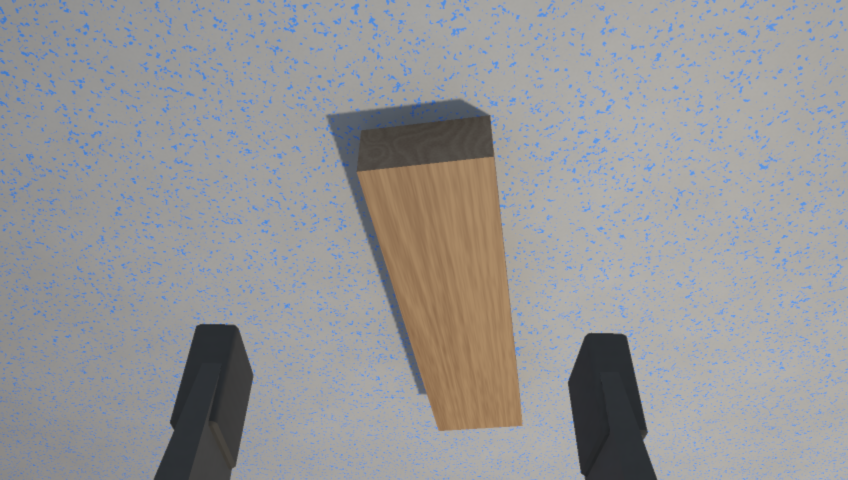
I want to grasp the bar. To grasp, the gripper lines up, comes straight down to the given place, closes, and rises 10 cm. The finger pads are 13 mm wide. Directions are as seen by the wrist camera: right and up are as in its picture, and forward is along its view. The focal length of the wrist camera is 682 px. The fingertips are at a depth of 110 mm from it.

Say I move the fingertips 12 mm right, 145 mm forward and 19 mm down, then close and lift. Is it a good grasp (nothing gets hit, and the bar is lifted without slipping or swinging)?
No.

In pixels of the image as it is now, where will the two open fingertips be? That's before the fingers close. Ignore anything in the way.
[379, 338] and [521, 342]

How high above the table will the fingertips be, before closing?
25 mm

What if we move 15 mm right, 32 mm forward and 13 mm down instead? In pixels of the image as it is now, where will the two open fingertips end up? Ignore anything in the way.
[358, 387] and [612, 393]
